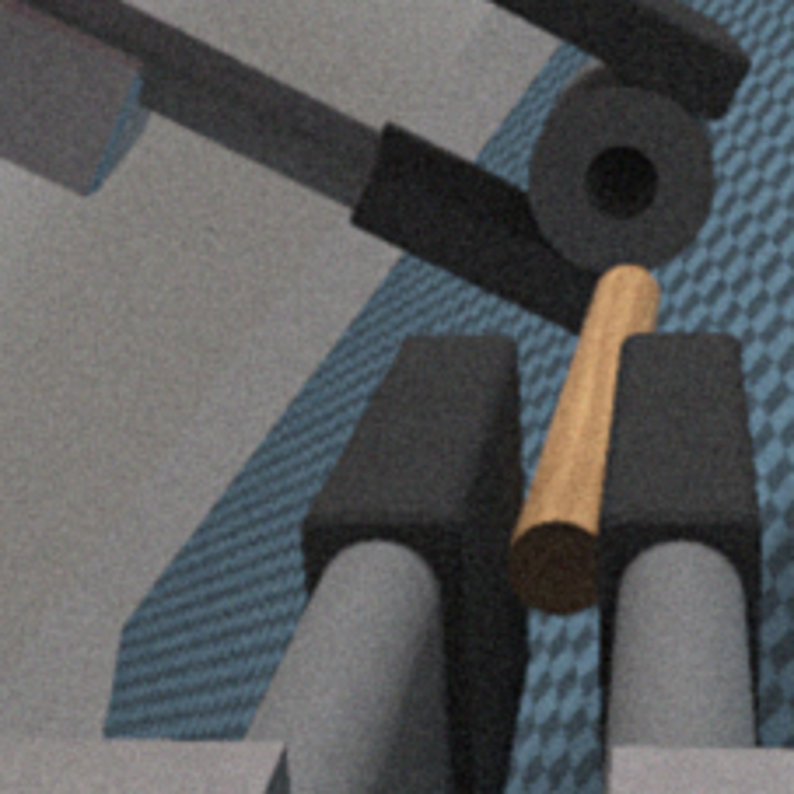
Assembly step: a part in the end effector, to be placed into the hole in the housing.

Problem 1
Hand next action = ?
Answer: Shift the part 1.8 mm left and 7.2 mm toward the top of the picture. Then push it straight in.
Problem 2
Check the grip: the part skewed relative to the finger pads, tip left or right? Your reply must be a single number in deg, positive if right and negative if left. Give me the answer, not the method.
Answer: +1.8
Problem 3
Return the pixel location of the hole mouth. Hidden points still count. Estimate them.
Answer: (621,182)
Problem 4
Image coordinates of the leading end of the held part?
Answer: (628,297)
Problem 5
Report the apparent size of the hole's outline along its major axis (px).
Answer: 75
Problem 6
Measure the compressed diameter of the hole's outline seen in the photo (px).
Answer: 74
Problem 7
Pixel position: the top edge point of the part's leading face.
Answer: (629,265)
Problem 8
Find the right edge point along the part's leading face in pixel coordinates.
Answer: (660,298)
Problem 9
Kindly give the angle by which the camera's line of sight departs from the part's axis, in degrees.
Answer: 14.3
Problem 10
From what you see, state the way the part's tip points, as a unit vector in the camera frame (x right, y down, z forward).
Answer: [0.13, -0.37, 0.92]
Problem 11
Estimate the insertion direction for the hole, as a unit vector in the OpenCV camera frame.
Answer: [0.09, -0.38, 0.92]
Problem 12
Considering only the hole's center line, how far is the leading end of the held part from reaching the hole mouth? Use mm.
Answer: Unclear from nearly end-on: roughly 23 to 44 mm. A side view would settle it.
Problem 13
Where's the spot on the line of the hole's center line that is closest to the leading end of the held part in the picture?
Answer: (612,231)
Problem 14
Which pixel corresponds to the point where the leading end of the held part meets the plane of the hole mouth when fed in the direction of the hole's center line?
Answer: (634,241)
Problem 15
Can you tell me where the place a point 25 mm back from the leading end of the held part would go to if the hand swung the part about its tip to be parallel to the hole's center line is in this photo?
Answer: (620,364)
